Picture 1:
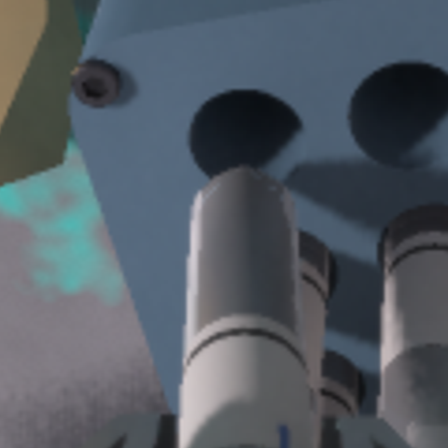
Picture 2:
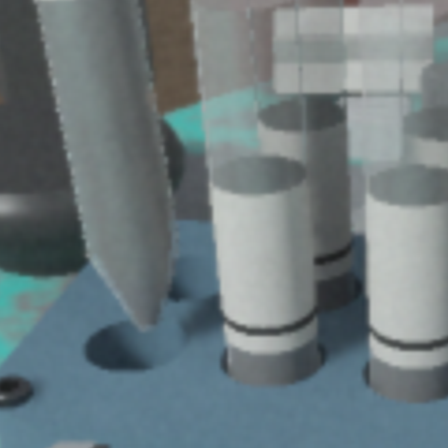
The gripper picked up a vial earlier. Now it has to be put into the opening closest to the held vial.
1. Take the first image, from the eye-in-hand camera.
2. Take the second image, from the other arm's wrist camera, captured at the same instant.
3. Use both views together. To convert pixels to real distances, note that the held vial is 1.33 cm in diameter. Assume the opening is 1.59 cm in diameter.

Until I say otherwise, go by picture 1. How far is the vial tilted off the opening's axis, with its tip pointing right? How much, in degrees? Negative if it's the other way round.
-4
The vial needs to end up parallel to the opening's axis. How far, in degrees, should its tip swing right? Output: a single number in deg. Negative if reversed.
4
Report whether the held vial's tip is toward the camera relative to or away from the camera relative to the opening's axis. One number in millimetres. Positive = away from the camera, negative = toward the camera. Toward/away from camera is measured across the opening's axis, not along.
3.1
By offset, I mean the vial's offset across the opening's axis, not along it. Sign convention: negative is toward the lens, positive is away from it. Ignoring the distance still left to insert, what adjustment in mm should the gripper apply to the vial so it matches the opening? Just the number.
-3.1
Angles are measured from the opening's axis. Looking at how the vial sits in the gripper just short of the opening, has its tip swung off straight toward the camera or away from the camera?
Its tip has swung 8° away from the camera.
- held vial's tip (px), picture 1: [243, 177]
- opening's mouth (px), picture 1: [247, 142]
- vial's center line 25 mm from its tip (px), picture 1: [244, 266]
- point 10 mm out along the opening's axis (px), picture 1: [240, 183]
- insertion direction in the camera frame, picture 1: [0.10, -0.67, 0.73]
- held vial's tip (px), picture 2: [149, 327]
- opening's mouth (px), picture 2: [136, 344]
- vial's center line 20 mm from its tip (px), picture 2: [124, 195]
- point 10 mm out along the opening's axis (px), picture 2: [127, 285]
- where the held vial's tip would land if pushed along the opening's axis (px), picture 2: [152, 349]
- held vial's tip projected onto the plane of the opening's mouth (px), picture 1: [246, 162]
